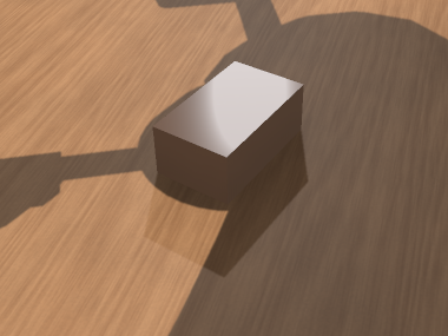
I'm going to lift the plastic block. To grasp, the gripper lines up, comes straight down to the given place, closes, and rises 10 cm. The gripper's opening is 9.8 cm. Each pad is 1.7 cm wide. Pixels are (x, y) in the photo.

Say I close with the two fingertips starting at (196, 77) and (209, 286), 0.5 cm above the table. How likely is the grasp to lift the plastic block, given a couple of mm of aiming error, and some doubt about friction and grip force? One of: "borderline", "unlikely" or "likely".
borderline
